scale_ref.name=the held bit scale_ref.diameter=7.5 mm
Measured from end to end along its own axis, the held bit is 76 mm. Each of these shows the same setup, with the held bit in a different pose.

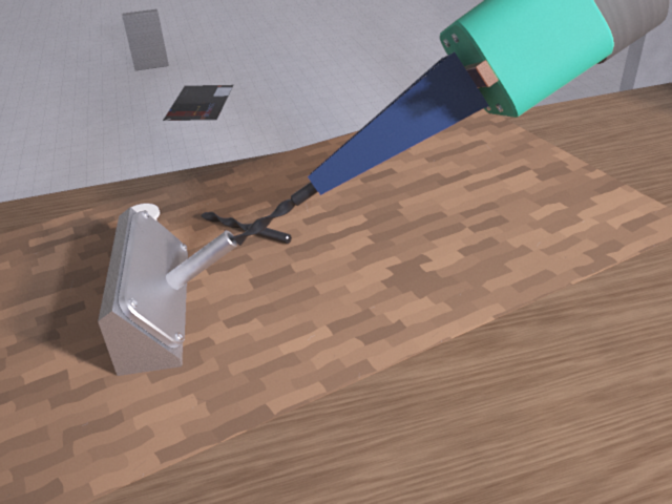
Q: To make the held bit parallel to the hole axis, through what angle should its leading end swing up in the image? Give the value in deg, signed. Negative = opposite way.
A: -1

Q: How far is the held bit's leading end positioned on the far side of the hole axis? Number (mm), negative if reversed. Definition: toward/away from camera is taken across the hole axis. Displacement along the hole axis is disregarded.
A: -1

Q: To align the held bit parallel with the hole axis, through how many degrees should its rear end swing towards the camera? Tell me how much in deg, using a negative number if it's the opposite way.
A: 5

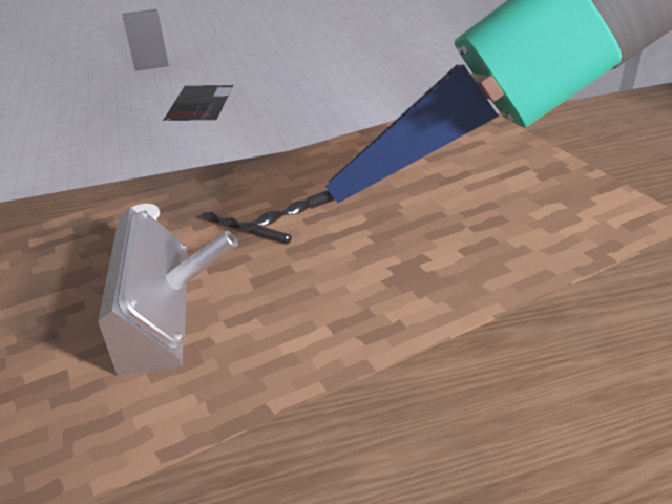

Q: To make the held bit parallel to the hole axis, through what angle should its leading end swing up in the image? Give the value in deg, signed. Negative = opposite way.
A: -16

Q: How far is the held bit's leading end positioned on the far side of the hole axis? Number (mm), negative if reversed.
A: -2

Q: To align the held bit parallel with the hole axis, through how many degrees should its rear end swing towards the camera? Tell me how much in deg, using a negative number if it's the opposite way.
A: 20
